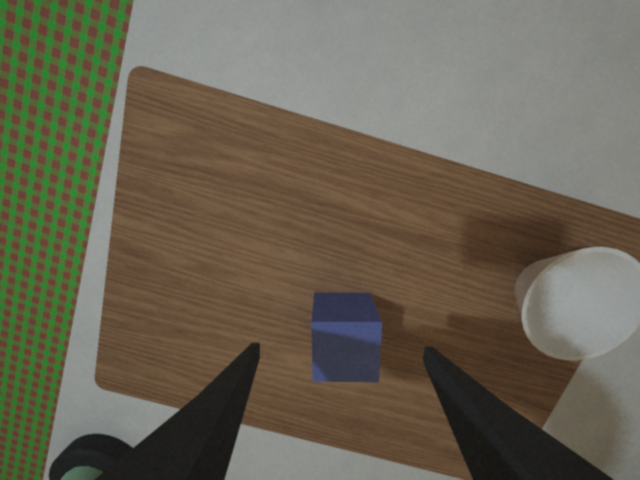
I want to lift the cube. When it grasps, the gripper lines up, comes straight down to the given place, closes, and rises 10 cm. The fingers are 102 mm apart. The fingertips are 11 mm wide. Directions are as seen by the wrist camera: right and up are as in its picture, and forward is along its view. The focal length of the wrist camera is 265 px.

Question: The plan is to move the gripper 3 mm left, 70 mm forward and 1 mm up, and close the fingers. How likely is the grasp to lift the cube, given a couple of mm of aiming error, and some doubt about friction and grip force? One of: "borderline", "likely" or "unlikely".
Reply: likely

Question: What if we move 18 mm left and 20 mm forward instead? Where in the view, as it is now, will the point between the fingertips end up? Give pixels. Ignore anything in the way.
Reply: (312, 339)

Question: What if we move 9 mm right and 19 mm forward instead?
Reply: (351, 340)

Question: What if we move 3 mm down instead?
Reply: (341, 356)

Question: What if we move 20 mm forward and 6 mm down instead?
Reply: (338, 347)

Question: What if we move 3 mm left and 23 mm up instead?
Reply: (336, 314)

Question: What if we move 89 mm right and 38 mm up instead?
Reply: (483, 289)

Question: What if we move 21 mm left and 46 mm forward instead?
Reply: (311, 326)

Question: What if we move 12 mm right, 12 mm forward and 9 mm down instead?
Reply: (358, 356)
